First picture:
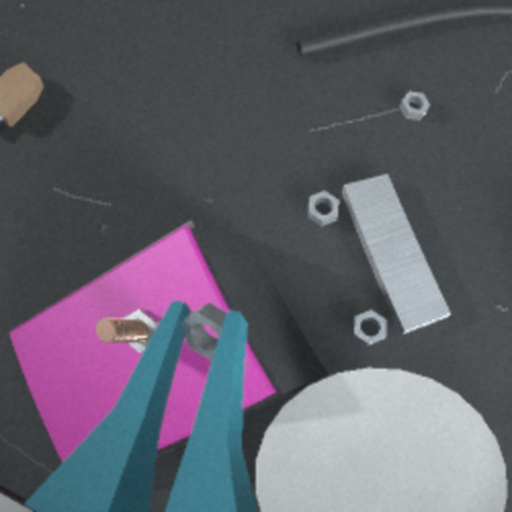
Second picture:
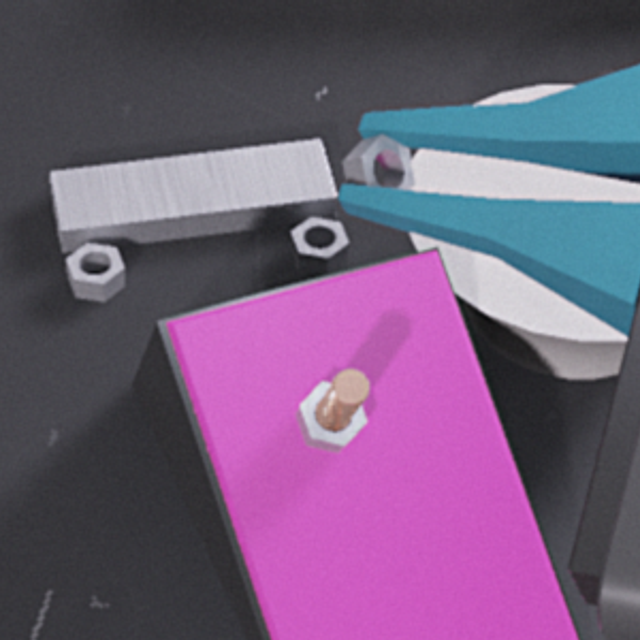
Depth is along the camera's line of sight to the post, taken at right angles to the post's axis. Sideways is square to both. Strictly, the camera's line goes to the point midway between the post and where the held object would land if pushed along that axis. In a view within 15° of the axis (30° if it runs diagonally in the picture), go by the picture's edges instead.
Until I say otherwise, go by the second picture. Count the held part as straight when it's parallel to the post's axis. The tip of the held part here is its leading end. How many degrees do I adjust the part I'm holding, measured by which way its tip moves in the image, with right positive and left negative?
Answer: 28°
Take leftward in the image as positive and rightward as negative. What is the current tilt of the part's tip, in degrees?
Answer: 28°
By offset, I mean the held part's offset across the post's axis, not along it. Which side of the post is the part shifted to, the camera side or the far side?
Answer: The far side, 29.7 mm.
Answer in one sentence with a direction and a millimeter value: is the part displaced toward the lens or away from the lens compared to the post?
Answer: It is displaced 29.7 mm away from the lens.
